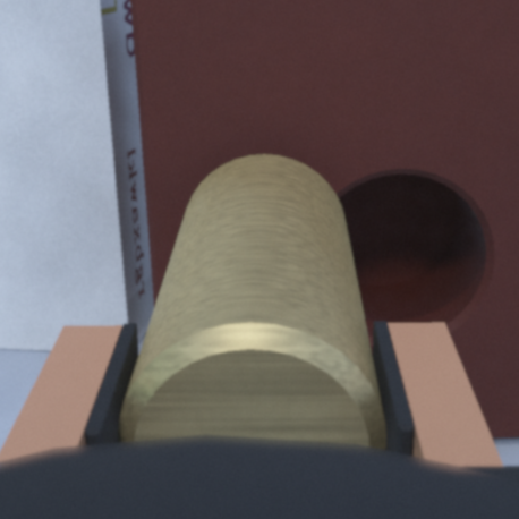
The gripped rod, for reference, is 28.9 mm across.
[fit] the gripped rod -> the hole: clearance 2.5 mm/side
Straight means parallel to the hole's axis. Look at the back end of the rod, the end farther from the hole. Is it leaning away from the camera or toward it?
Away
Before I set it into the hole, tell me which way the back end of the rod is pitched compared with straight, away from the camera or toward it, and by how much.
Away from the camera by 2°
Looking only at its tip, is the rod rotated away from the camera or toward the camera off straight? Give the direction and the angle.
Toward the camera, 2°
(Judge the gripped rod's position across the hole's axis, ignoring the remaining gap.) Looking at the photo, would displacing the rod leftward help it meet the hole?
No
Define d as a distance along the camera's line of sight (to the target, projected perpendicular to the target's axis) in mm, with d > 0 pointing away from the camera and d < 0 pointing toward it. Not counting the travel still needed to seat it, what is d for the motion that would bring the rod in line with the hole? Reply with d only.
13
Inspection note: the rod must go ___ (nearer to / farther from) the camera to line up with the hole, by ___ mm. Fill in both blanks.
Farther from, 13 mm
